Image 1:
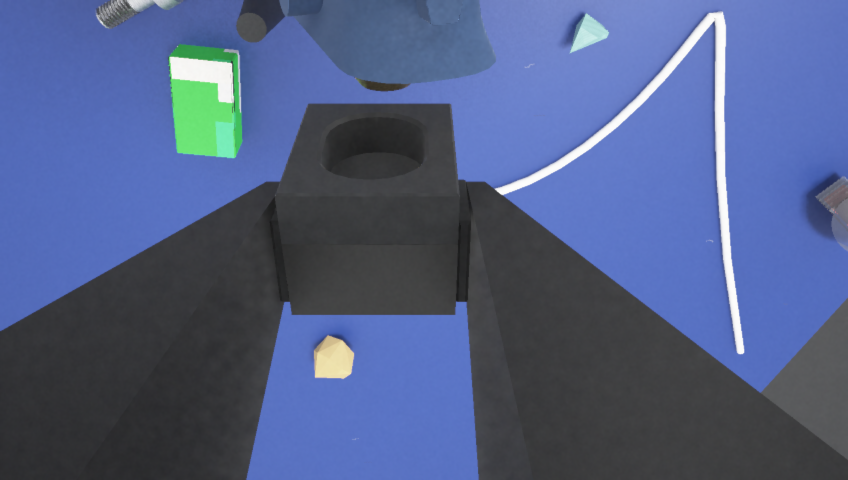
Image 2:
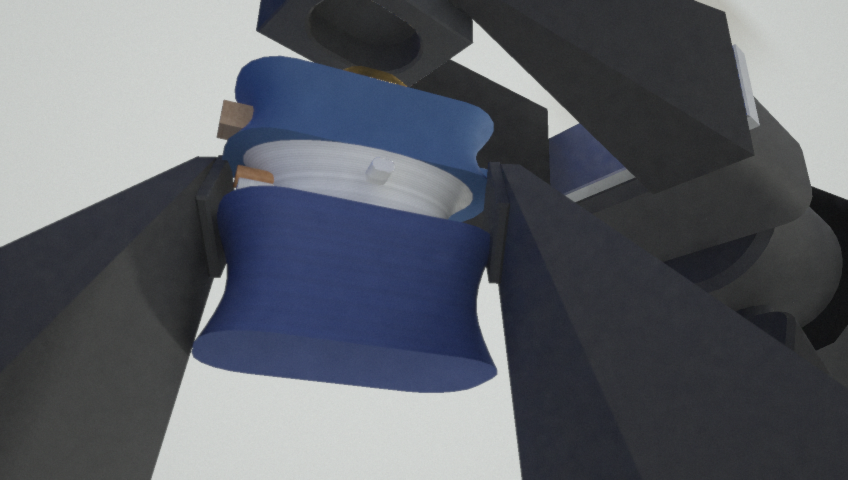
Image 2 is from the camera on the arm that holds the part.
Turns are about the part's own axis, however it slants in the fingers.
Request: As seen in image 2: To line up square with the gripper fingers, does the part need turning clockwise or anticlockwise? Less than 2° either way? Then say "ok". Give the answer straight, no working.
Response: anticlockwise
